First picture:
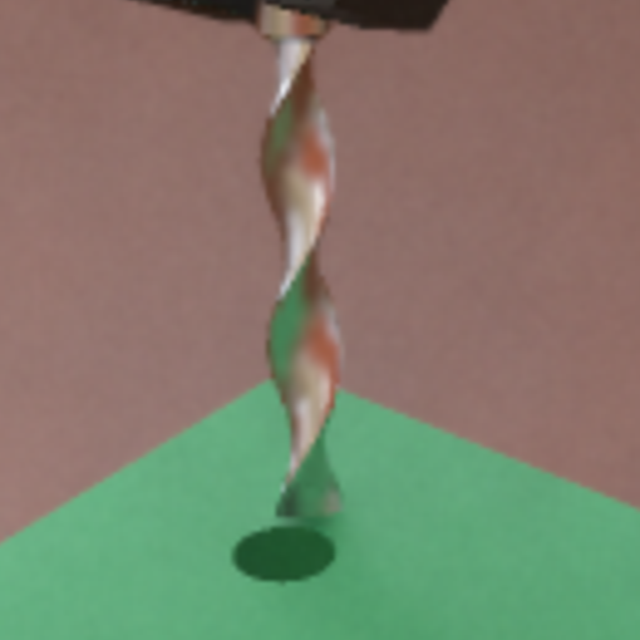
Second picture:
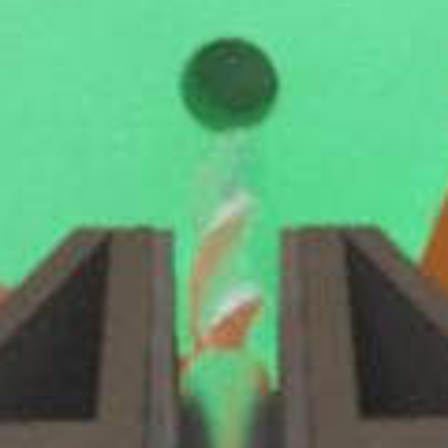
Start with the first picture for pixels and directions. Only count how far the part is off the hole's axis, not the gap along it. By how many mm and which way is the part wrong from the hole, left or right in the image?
1.8 mm right
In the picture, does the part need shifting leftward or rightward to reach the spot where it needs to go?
It needs shifting leftward.
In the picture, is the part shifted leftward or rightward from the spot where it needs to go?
It's shifted rightward.
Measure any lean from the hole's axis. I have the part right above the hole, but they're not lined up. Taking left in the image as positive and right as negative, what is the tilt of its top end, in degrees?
-3°
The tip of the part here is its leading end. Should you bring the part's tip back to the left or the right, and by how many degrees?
The right, 3°
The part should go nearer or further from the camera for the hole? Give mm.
Nearer, 3.8 mm.
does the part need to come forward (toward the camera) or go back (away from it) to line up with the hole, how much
forward, 3.8 mm
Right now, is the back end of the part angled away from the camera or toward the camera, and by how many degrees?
Away from the camera, 15 degrees
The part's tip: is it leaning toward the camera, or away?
toward
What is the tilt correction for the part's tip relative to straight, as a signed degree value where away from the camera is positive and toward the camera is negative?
+15°
